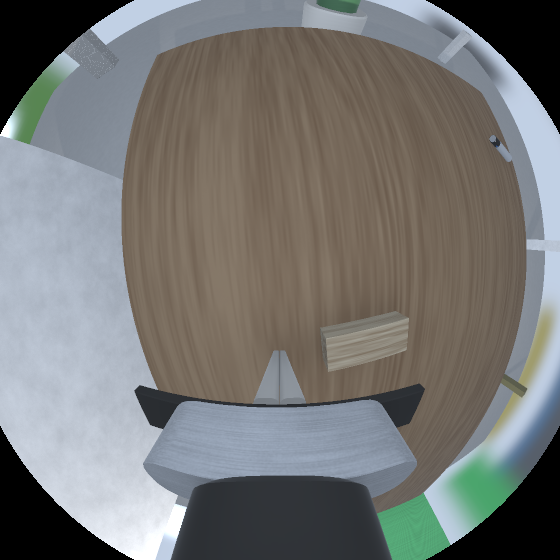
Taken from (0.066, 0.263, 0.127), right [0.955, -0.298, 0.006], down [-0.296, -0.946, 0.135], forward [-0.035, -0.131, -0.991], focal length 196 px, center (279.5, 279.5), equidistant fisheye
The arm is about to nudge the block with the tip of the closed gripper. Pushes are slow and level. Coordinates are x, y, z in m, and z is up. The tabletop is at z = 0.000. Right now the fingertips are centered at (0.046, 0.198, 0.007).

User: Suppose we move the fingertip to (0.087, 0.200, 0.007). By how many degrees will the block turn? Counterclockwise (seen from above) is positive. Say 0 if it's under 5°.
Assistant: -11

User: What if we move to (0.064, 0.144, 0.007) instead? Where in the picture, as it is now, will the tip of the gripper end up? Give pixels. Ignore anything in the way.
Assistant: (320, 401)
